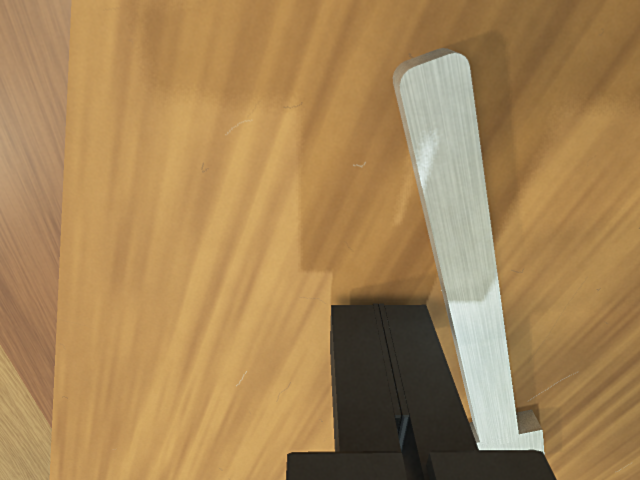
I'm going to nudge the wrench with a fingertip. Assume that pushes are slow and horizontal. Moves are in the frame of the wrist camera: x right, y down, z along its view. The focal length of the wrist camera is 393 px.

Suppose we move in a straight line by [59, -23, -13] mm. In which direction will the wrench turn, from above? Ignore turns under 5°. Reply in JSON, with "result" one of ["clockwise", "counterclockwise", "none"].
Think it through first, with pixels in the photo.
The push goes from [375, 323] to [579, 256].
In the photo, it goes mostly right.
The center of mass is at [480, 352].
The push's line passes above the center of mass.
Pushing right, above the center of mass, turns it clockwise.
Answer: {"result": "clockwise"}

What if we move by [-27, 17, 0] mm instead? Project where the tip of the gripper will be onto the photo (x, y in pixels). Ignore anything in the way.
[294, 374]

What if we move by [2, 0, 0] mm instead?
[381, 323]
